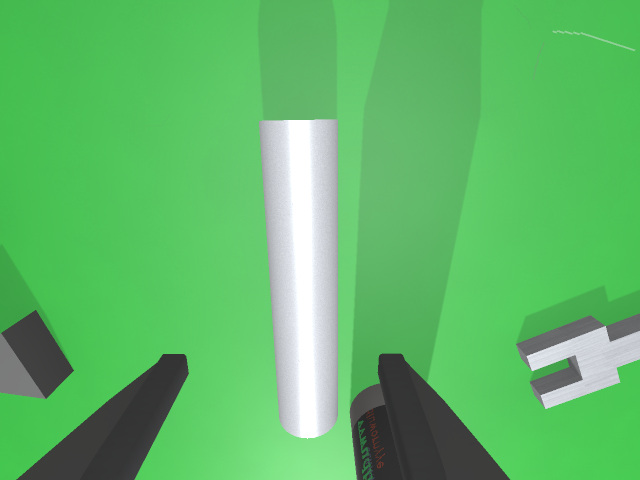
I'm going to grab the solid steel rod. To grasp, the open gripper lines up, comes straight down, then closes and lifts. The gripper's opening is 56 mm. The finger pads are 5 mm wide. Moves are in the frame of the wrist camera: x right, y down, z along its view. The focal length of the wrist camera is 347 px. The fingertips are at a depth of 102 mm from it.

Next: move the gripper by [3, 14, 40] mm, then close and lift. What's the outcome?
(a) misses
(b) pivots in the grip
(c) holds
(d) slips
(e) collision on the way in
a
